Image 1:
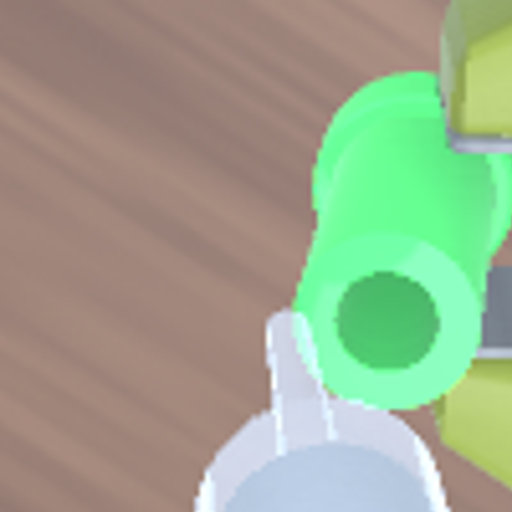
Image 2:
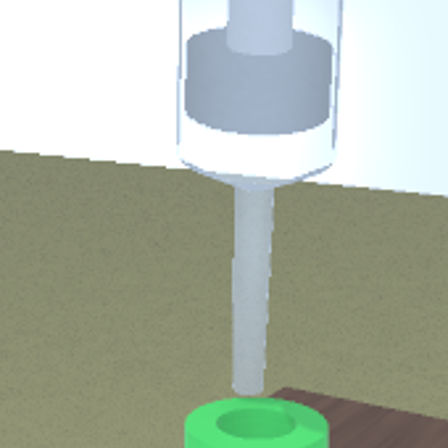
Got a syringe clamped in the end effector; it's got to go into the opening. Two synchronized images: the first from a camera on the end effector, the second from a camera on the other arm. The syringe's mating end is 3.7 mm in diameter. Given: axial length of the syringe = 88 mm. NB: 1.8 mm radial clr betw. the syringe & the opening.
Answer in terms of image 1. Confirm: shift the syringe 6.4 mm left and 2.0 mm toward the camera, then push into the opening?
No. That move goes the wrong way. Tilt the syringe's rear end 12° left and 3° away from the camera, pivoting on its tip. Shift the syringe 6.4 mm right and 2.0 mm toward the camera. Then guide it straight in.
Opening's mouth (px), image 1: (386, 321)
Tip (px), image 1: (287, 330)
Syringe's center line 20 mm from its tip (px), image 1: (313, 478)
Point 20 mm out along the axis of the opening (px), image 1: (354, 471)
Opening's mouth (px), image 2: (256, 423)
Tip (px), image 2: (247, 387)
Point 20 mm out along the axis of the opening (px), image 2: (259, 203)
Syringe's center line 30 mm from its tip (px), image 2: (257, 90)
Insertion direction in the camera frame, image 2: [-0.01, 1.00, 0.04]
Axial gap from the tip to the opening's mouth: 0.9 mm
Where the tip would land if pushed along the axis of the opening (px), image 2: (247, 396)
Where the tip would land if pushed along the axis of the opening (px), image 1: (289, 324)
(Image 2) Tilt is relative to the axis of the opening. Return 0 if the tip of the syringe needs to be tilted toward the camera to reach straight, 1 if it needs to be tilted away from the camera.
0
